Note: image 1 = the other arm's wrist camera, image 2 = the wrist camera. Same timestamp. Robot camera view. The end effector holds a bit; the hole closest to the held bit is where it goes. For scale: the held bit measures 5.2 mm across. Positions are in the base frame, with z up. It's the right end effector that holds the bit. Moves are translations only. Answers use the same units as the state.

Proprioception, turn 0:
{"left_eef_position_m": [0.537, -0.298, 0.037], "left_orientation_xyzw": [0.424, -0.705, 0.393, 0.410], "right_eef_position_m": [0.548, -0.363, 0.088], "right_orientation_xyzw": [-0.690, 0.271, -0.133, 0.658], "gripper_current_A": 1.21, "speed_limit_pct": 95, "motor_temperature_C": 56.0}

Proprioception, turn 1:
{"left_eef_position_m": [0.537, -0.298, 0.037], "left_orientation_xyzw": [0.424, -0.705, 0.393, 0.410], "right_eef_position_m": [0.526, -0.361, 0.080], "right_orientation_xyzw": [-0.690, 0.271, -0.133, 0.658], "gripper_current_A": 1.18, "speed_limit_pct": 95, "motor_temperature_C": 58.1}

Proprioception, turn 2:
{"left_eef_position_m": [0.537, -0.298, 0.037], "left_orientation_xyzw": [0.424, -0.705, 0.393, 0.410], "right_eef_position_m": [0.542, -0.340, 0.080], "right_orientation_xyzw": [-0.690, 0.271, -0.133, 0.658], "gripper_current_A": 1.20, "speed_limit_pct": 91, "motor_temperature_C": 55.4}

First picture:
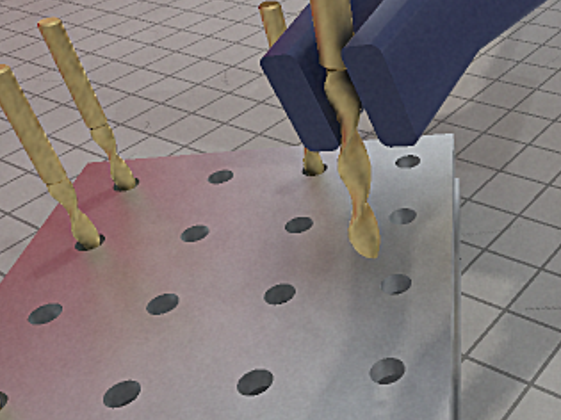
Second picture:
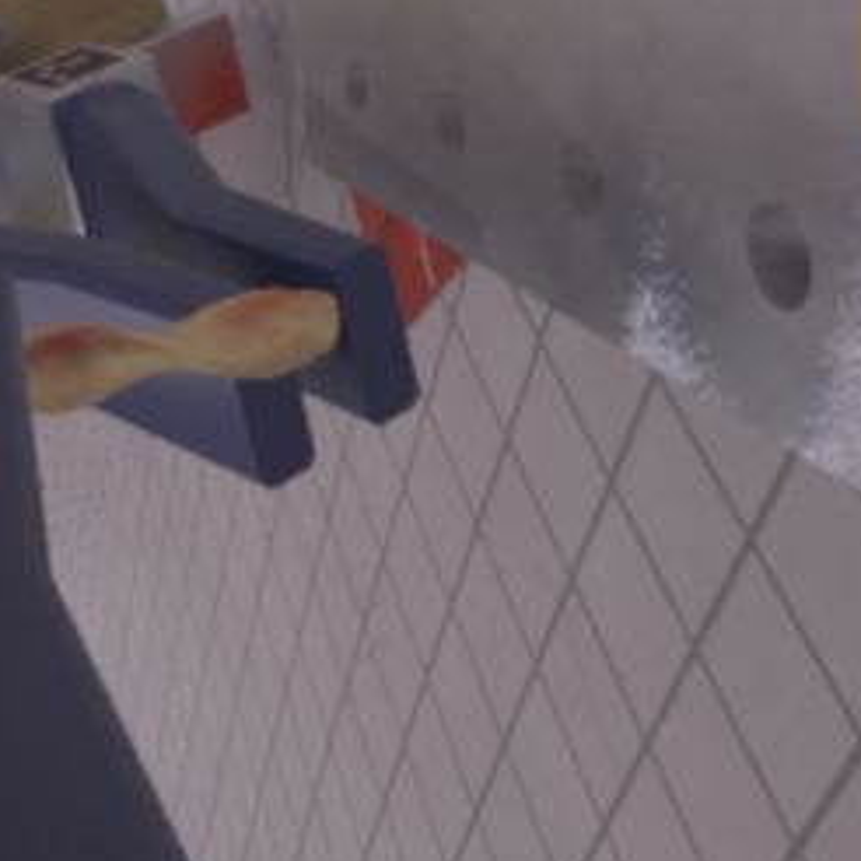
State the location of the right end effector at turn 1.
[0.526, -0.361, 0.080]
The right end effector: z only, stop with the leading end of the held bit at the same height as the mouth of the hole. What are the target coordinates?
[0.542, -0.340, 0.050]
